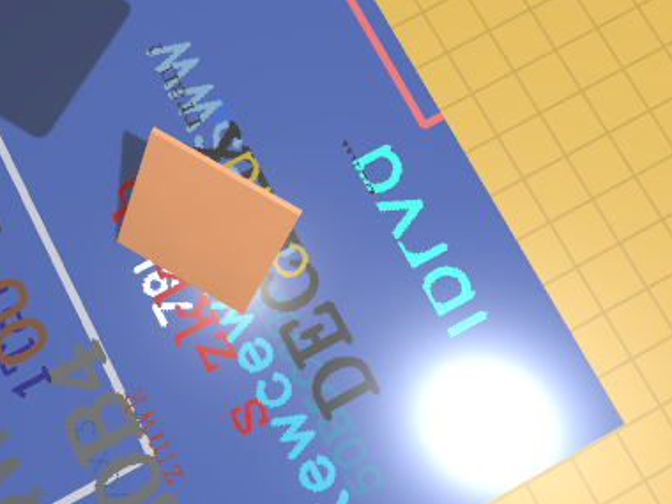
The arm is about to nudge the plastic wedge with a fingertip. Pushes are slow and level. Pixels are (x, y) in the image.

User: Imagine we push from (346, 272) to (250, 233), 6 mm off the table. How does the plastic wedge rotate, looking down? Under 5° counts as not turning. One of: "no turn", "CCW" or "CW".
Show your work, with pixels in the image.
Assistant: In the image, it goes mostly left.
The center of mass is at (211, 216).
The push's line passes through the center of mass.
Pushing left, through the center of mass, slides it with almost no turn.
Answer: no turn
